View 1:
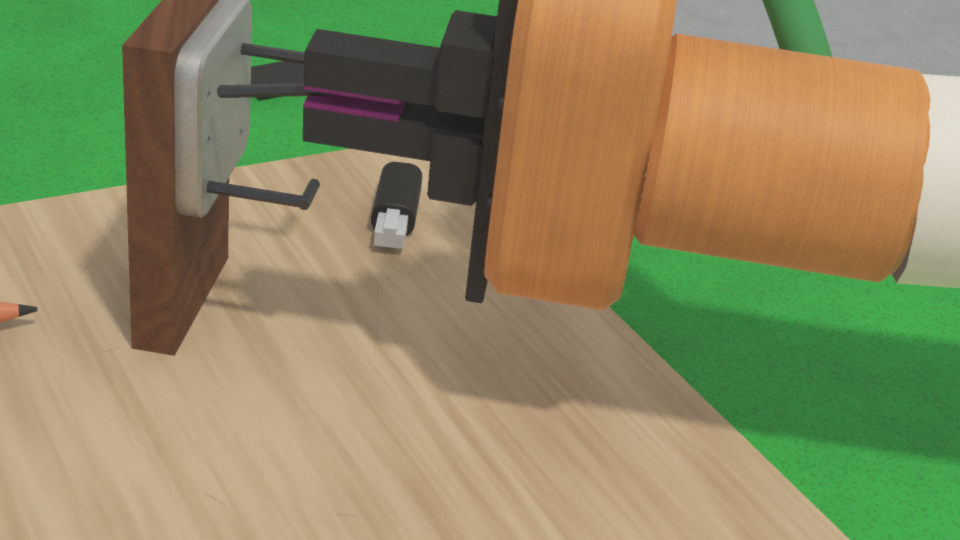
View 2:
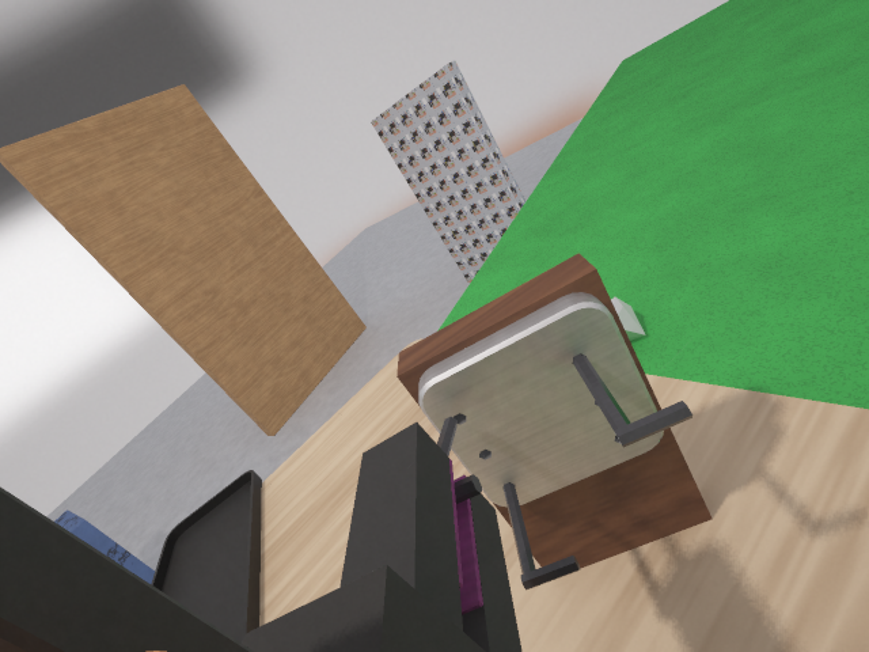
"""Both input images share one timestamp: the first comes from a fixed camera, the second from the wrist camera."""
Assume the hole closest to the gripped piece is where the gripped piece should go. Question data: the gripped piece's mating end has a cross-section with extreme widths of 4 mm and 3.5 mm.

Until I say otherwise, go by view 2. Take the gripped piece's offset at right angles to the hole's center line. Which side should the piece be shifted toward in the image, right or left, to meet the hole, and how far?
Right, 2.7 mm

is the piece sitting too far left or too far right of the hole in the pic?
too far left

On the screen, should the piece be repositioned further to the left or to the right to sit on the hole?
It should be repositioned further to the right.

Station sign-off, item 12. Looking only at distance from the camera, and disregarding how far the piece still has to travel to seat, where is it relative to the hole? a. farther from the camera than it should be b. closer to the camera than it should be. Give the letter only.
b

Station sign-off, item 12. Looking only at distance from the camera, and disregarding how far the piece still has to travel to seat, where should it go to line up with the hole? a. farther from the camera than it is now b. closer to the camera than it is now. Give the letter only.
a

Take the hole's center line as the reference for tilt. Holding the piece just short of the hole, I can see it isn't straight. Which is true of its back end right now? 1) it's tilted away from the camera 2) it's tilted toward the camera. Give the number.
2

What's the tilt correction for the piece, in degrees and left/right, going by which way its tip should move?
11.0° left

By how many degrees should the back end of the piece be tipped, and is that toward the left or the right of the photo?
11.0°, toward the right.
